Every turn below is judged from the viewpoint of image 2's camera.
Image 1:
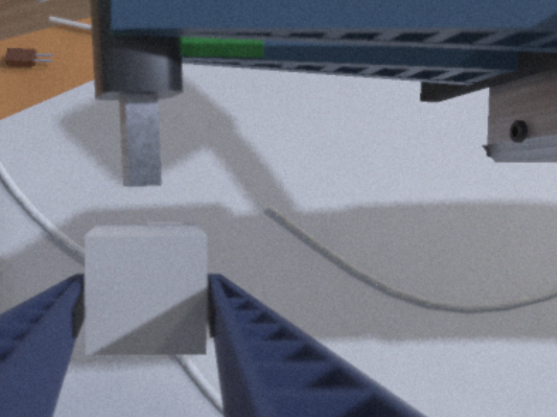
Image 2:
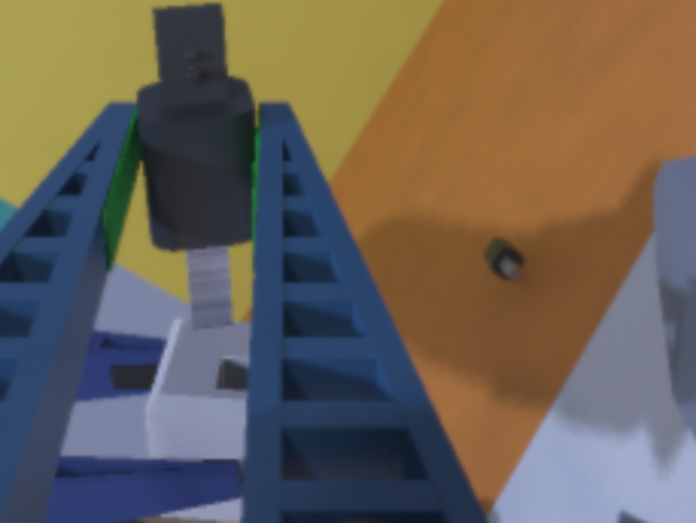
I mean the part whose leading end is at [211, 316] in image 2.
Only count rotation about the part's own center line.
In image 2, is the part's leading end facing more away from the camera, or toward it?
Away
